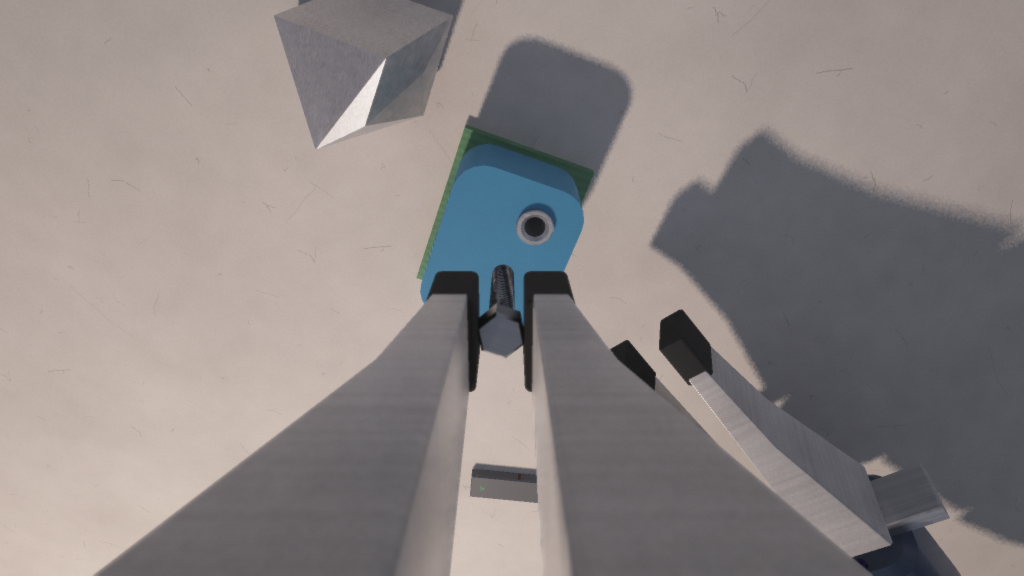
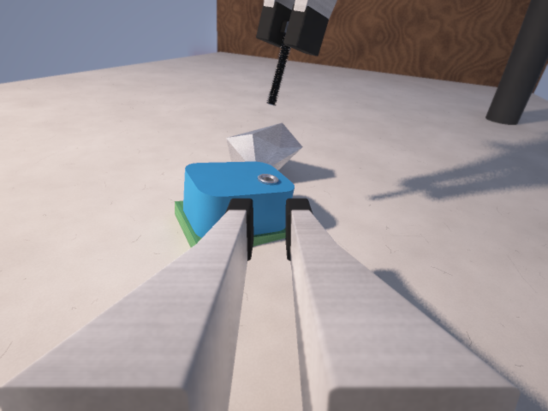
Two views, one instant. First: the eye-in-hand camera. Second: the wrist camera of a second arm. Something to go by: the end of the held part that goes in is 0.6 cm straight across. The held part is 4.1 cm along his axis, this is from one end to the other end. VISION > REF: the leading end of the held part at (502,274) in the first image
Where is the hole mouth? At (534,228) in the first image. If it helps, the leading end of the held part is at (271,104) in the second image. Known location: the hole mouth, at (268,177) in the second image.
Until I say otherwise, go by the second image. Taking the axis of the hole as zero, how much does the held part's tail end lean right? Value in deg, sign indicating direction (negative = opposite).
5
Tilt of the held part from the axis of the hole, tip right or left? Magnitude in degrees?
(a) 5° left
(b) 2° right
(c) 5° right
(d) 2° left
a
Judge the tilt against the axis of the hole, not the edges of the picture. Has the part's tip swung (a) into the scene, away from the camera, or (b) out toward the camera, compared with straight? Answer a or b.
b
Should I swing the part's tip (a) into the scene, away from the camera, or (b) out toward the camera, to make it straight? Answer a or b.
a
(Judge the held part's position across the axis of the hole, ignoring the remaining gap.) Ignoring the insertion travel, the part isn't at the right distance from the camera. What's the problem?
It's too far from the camera.
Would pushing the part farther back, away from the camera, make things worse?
Yes
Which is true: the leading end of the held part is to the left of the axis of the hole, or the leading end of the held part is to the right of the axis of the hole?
Left
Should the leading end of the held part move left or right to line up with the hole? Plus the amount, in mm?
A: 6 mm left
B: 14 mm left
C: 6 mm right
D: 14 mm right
C
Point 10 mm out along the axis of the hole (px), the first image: (535,240)
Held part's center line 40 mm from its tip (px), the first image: (500,334)
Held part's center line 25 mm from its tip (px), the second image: (283,57)
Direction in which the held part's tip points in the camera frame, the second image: [-0.27, 0.89, 0.36]
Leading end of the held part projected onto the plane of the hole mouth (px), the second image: (260,171)
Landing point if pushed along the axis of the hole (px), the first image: (505,220)
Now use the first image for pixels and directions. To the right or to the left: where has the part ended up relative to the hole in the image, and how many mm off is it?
To the left, 10 mm
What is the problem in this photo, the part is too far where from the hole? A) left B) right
A
